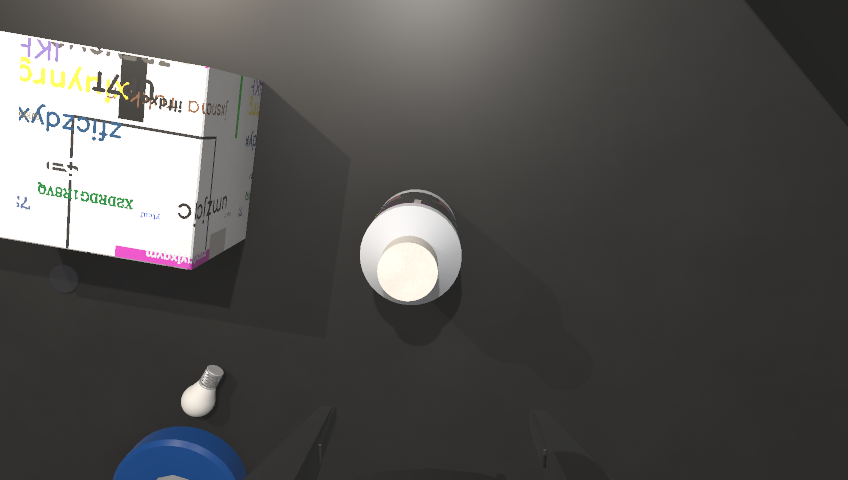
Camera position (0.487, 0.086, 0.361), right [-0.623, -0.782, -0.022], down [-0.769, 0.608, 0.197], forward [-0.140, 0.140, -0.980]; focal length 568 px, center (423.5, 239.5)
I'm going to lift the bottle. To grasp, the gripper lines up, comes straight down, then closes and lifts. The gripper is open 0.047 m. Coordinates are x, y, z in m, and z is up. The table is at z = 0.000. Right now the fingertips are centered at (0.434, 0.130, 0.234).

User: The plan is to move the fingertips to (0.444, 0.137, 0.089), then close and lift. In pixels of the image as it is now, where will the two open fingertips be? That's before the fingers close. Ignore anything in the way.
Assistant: (362, 261) and (457, 263)

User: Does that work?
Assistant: Yes.

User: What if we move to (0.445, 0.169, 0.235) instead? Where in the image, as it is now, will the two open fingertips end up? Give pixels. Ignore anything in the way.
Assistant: (186, 472) and (374, 476)

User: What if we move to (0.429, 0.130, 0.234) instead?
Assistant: (349, 427) and (541, 431)
